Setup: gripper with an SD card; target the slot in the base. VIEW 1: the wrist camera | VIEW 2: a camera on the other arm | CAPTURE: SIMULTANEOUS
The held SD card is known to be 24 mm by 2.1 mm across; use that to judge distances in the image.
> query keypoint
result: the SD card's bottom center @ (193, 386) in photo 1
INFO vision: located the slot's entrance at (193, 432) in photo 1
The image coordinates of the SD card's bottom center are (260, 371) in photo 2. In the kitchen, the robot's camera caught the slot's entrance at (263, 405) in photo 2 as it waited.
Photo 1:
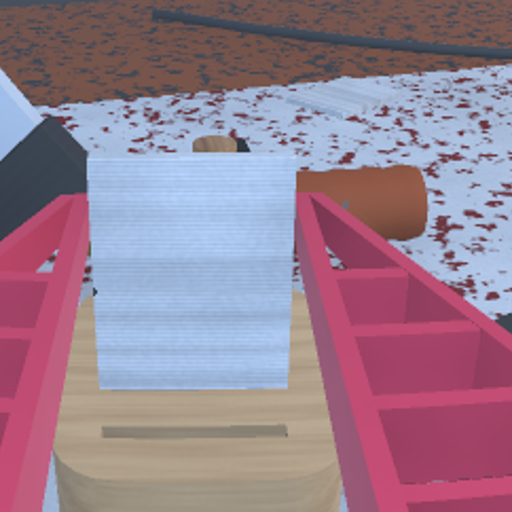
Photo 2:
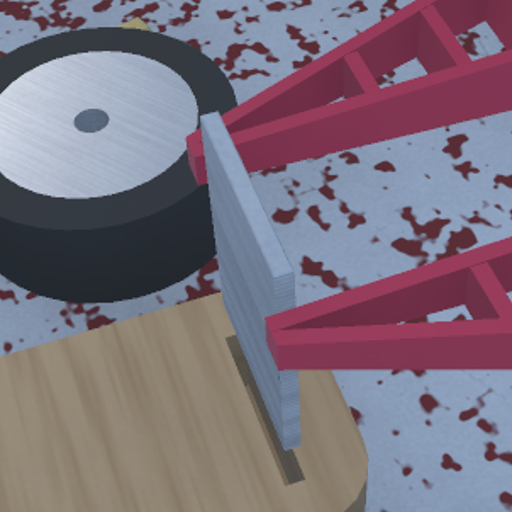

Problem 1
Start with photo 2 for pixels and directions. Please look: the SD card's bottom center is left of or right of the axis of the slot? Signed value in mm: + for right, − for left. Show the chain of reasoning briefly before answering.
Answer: Bottom at (260, 371), slot at (263, 405)
Gap along the axis ≈ 7.6 mm
Pushed straight in, it lands at (263, 405)
Its miss has a component of 0.0 px right
Scale that way ≈ 7.67 px/mm
Offset = 0.0 / 7.67 = 0.0 mm
=> 0.0

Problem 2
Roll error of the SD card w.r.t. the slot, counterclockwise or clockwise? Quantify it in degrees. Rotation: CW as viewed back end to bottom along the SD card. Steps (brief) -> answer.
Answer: Across its bottom, its midline runs from (252, 374) to (268, 369)
Matched to the slot, that would run from (252, 374) to (268, 369)
So it's rolled about 0°
=> 0 deg

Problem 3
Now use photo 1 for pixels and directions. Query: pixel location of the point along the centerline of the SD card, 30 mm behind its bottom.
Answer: (191, 171)

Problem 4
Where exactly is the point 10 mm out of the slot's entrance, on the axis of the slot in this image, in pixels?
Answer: (193, 370)

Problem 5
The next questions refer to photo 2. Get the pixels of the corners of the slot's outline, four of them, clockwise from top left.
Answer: (224, 337), (243, 332), (305, 479), (285, 486)

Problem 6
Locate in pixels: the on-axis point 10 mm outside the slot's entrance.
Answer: (259, 360)

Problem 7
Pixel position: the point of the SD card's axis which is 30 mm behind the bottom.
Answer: (245, 202)

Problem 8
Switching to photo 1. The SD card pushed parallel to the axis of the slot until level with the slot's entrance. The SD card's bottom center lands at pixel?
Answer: (193, 432)
